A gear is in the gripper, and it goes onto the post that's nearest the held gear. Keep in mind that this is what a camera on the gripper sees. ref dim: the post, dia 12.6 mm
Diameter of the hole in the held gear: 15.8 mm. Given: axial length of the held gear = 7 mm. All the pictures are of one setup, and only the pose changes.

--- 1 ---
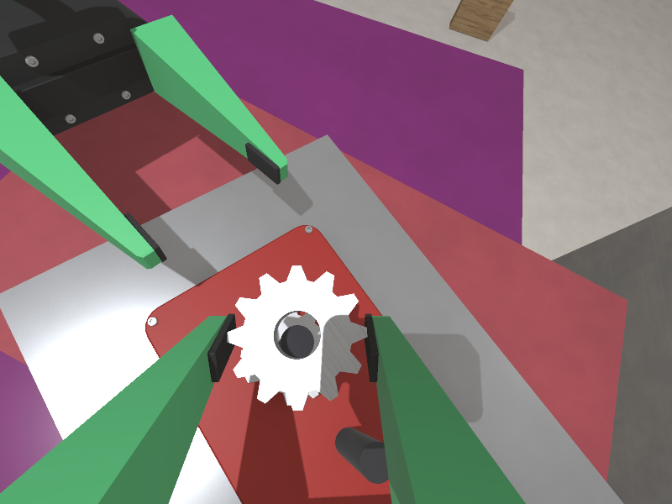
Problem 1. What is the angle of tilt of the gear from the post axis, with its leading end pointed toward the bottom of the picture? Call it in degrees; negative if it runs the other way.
-8.2
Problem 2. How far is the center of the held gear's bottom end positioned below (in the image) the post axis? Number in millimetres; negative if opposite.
-1.6
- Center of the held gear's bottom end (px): (299, 334)
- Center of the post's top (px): (297, 342)
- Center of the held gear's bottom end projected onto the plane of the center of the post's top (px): (297, 337)
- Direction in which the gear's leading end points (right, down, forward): [0.00, 0.24, 0.97]
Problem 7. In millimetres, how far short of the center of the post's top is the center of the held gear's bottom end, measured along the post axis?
Unclear when looking along the axis: roughly 4 to 19 mm. A look from the side would help.

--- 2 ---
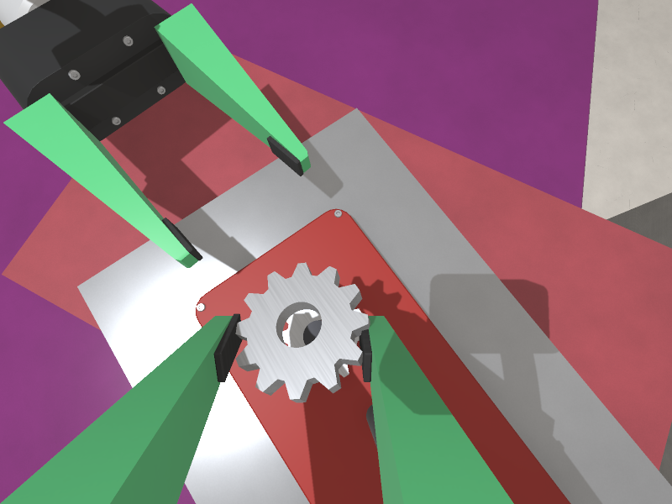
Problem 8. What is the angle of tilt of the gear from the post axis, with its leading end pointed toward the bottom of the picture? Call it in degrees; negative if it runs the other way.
+17.7
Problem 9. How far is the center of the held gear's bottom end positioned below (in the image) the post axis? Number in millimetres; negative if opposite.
-2.1
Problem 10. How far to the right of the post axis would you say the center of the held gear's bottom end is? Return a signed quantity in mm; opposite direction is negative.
-4.2
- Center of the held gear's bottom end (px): (304, 330)
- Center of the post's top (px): (318, 336)
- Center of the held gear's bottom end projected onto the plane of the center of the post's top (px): (308, 330)
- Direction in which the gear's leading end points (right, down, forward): [0.19, 0.52, 0.84]
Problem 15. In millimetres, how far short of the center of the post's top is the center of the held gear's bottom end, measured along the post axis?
Unclear when looking along the axis: roughly 14 to 29 mm. A look from the side would help.

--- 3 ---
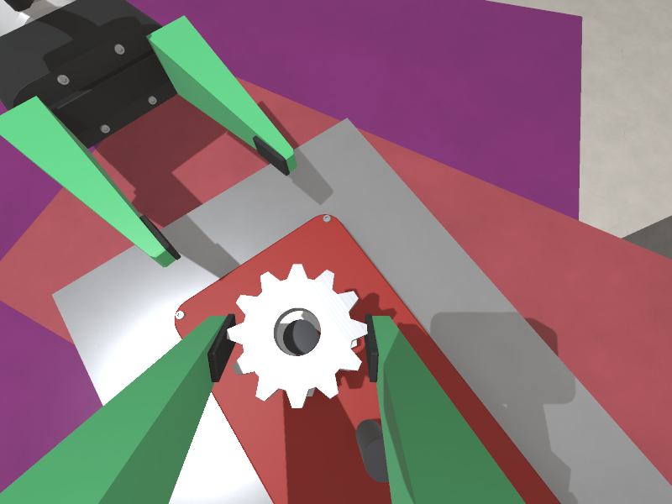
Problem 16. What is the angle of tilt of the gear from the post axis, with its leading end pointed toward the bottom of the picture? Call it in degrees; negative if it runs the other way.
0.0
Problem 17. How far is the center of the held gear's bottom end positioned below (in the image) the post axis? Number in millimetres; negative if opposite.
-0.5
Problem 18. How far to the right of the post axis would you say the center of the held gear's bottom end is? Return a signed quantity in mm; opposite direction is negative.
+0.3
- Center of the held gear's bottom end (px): (299, 333)
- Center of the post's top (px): (300, 336)
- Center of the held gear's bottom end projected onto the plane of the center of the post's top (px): (301, 335)
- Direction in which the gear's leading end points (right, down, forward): [0.00, 0.33, 0.95]
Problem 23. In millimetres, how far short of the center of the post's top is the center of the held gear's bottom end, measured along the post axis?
Unclear when looking along the axis: roughly 2 to 17 mm. A look from the side would help.

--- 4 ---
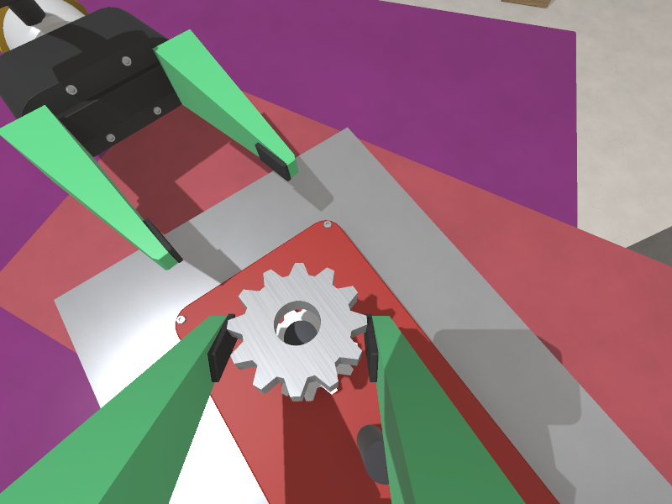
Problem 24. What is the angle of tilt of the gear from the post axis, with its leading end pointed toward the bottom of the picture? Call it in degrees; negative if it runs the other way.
+12.9
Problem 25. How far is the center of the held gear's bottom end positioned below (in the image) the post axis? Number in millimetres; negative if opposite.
-1.6
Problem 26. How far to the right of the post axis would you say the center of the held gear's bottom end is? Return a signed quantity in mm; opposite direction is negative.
+0.1
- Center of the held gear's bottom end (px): (299, 330)
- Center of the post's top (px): (300, 337)
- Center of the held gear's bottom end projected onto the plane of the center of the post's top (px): (301, 333)
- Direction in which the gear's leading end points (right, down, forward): [0.01, 0.56, 0.83]
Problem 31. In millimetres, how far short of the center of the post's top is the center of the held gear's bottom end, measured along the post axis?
Unclear when looking along the axis: roughly 3 to 18 mm. A look from the side would help.

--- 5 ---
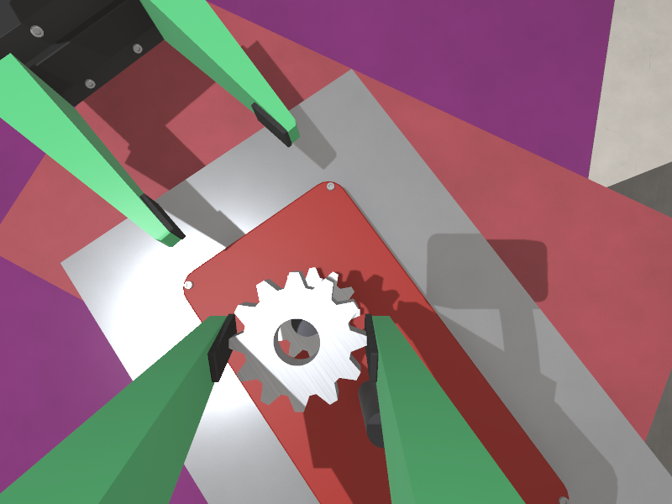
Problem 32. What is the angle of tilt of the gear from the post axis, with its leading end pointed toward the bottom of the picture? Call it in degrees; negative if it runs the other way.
-7.7
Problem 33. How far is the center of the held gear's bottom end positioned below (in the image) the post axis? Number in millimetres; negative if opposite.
+5.1
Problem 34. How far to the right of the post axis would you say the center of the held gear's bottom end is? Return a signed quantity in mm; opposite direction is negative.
-1.6
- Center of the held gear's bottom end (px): (300, 336)
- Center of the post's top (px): (307, 319)
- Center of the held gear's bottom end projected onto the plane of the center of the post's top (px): (302, 333)
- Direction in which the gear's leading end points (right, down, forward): [0.06, 0.00, 1.00]
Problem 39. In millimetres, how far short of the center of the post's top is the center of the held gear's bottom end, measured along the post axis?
Unclear when looking along the axis: roughly 6 to 21 mm. A look from the side would help.

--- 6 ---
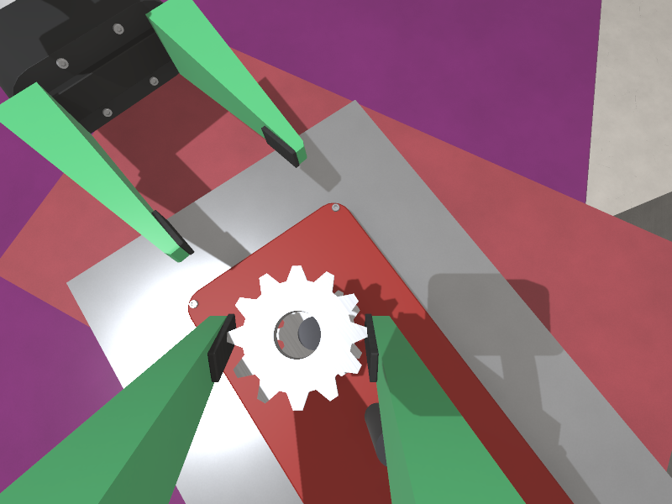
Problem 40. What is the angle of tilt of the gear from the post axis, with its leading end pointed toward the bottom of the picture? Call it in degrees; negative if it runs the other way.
0.0
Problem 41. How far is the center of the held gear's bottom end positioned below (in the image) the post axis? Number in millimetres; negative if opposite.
+0.4
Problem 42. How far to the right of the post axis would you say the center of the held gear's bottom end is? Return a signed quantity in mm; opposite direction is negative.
-4.6
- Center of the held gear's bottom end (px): (299, 334)
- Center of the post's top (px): (314, 333)
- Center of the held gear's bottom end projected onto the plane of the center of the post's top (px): (302, 334)
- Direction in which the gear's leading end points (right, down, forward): [0.00, 0.24, 0.97]
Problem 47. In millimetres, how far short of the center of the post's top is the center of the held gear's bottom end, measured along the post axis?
Unclear when looking along the axis: roughly 6 to 21 mm. A look from the side would help.
